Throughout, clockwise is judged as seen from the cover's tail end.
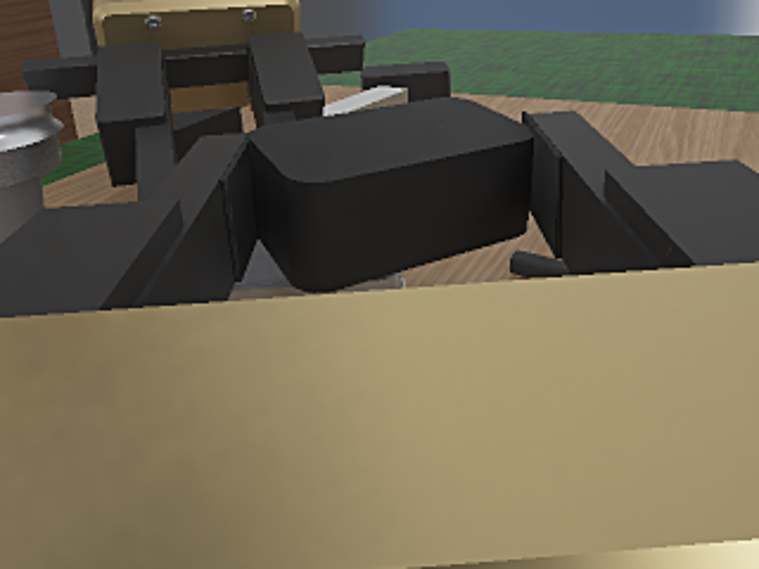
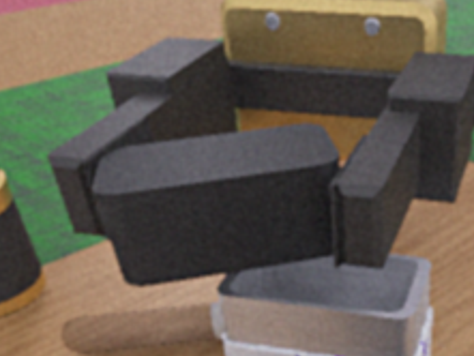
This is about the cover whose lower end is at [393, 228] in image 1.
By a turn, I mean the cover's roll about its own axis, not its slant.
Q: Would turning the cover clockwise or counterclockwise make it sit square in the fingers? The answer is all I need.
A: clockwise

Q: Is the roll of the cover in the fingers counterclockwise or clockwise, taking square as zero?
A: counterclockwise
